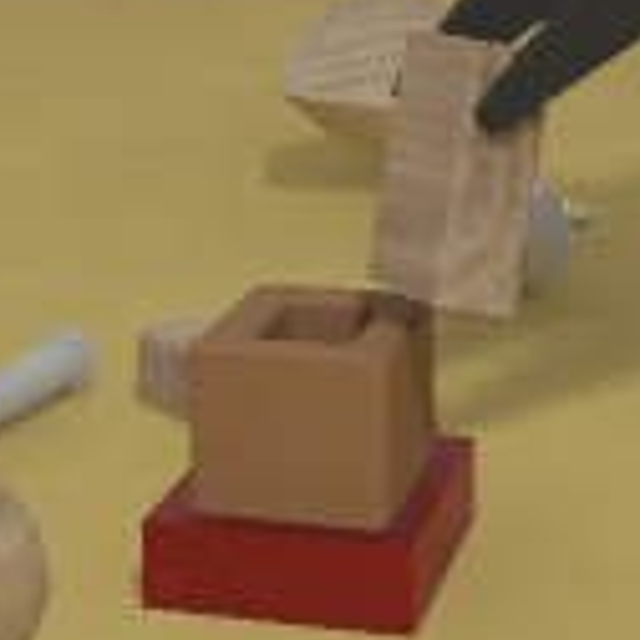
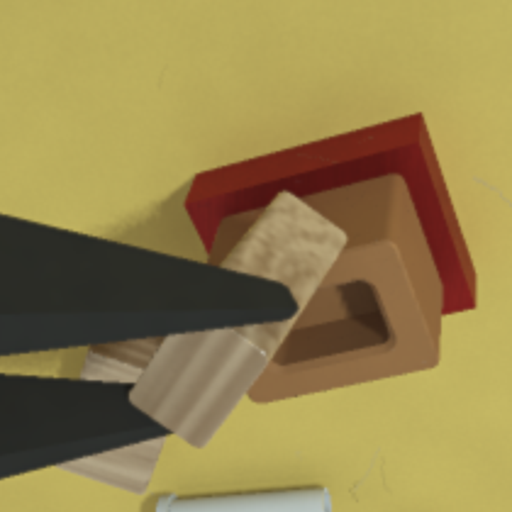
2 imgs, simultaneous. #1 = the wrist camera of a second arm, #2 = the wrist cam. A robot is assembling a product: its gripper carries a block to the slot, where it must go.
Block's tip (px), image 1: [438, 297]
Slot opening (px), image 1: [316, 318]
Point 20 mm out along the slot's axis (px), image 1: [316, 149]
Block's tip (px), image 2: [284, 258]
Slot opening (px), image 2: [318, 328]
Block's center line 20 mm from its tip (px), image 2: [228, 334]
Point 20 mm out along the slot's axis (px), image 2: [301, 420]
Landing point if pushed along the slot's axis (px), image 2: [287, 243]
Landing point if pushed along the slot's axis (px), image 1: [438, 329]
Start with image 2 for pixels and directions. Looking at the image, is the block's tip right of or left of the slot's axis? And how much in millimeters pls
Left, 6.8 mm
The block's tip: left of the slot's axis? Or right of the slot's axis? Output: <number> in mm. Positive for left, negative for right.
6.8
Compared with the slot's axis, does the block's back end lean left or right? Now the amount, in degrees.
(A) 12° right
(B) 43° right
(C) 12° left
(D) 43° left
C
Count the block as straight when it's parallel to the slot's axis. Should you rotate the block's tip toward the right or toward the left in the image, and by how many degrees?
Toward the left, 12°
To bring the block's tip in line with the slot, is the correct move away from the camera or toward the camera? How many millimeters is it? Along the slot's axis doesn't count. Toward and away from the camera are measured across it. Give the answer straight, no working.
Away, 13.2 mm
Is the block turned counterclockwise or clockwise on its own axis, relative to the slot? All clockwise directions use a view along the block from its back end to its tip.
Counterclockwise
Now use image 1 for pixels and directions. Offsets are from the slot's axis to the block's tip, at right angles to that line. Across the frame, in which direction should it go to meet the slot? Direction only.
left
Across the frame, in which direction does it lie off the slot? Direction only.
right
